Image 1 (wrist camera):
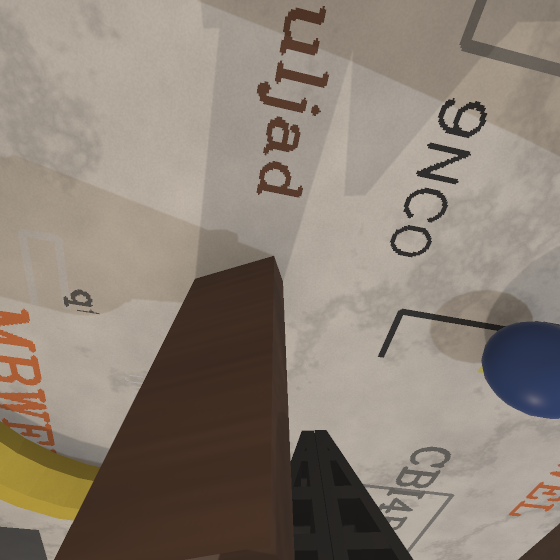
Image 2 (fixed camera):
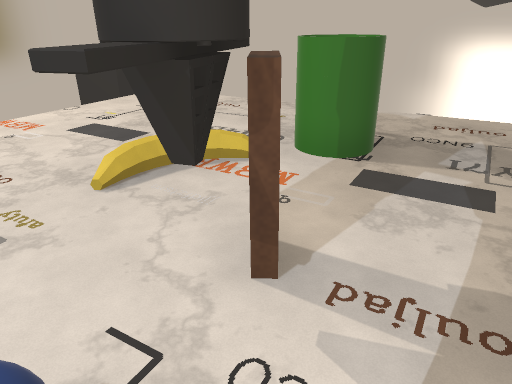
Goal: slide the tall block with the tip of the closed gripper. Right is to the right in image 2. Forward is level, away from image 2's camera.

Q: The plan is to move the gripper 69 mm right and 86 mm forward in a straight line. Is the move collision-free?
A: No.
